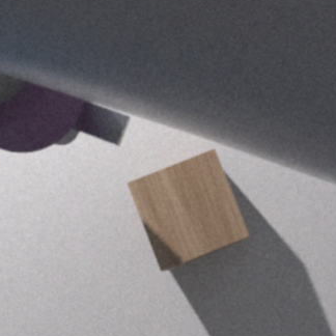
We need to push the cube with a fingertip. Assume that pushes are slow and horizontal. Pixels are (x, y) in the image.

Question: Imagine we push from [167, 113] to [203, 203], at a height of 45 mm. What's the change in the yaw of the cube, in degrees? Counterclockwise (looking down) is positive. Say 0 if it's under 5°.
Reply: -33
